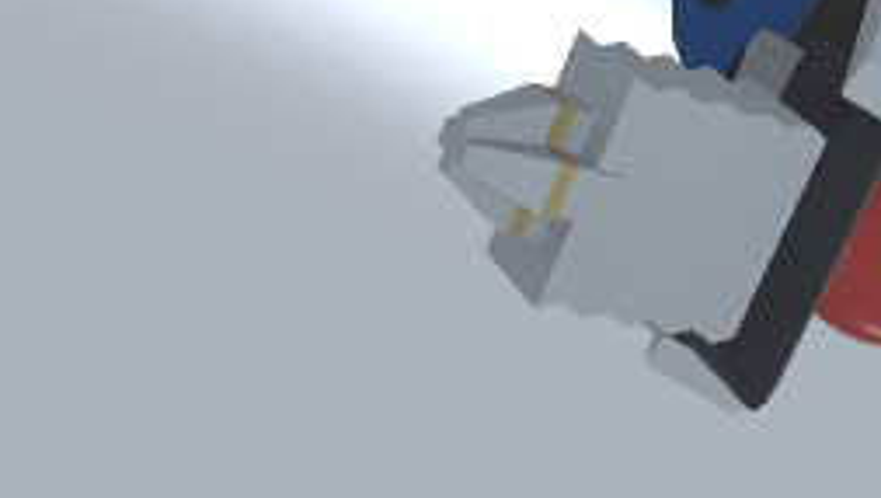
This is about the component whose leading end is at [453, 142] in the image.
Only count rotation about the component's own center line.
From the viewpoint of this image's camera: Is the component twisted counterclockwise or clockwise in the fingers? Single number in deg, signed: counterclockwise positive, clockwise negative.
21.7
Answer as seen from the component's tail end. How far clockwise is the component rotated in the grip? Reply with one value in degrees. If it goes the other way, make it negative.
21.7
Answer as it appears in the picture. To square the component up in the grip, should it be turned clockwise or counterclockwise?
Clockwise
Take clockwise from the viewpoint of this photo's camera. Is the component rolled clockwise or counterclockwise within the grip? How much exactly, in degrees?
Counterclockwise, 21.7°
